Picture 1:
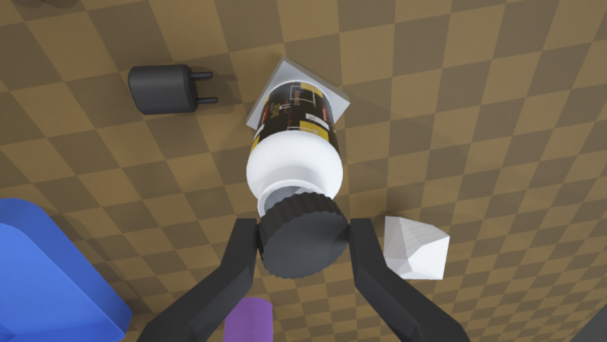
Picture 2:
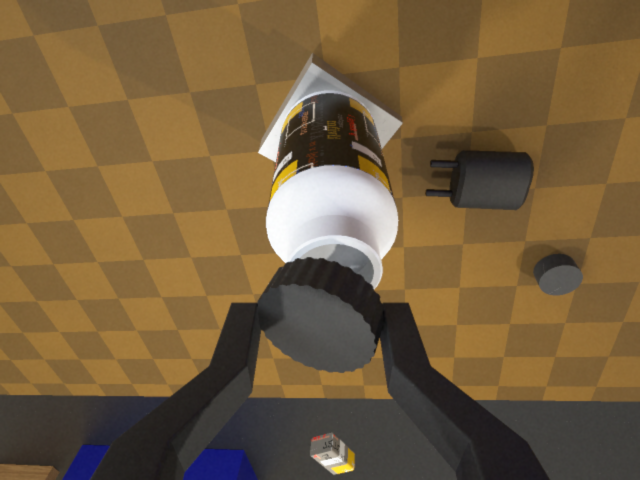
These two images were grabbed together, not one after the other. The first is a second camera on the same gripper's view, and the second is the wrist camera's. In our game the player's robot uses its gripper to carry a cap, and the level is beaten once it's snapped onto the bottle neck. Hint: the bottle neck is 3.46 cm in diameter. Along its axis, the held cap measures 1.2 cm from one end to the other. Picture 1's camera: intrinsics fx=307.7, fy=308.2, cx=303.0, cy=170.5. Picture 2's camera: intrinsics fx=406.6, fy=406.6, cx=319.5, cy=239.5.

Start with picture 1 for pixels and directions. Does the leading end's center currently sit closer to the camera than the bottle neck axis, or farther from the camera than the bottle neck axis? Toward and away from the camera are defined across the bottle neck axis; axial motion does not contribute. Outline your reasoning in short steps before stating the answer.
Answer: Picture 1: leading end at (298,227), bottle neck at (293,209)
Picture 2: leading end at (326,303), bottle neck at (333,274)
Let g be the gap along the axis, d the offset away from picture 1's camera, and s the offset to the right in picture 1
s ≈ 2.8 mm
In picture 1 it looks 7.9 mm out along the axis: 0.67 g + 0.74 d - 0.01 s = 7.9
In picture 2 it looks 9.6 mm out along the axis: 0.7 g - 0.71 d - 0.06 s = 9.6
Solving: g = 12.9 mm, d = -1.0 mm
=> closer
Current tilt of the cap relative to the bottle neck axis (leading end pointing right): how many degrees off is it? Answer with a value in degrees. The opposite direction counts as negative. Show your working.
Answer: Leading end at (298,227)
10 mm back along its center line: (306,243)
If it were straight, that would be at (298,244)
The difference has a component of 7.9 px right
At about 2.36 px/mm, that's 7.9 / 2.36 = 3.3 mm
Its tail end leans asin(3.3 / 10) = 19° that way, so its leading end points left
=> -19
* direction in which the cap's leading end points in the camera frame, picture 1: [-0.33, -0.55, 0.77]
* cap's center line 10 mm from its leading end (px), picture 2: (316,326)
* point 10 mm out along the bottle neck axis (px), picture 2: (334,295)
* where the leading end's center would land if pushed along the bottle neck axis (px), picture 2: (325,276)
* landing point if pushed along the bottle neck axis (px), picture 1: (299,207)
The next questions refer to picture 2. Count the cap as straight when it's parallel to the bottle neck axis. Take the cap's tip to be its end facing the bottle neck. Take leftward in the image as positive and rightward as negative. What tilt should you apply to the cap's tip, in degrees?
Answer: 19°
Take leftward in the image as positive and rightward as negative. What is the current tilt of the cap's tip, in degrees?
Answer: -19°
